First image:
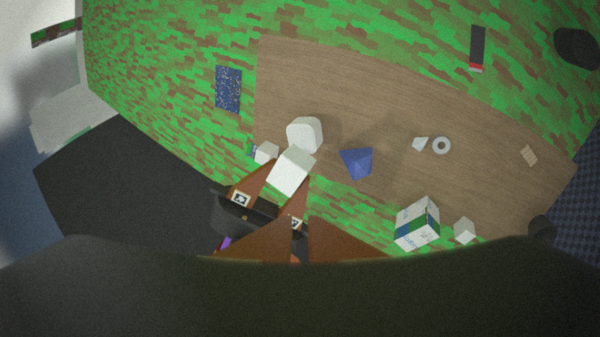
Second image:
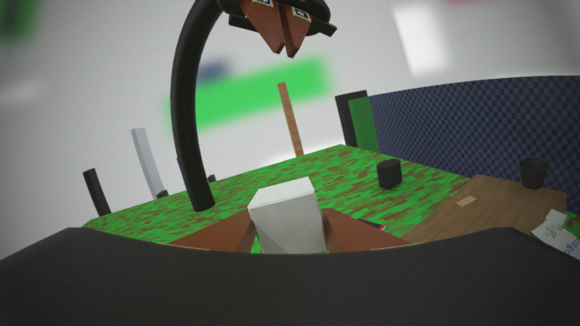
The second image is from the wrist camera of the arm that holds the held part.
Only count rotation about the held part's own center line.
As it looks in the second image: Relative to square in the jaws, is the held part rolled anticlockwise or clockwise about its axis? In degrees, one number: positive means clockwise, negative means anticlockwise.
-15
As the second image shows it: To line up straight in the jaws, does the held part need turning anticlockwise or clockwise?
clockwise
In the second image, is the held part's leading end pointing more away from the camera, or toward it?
away
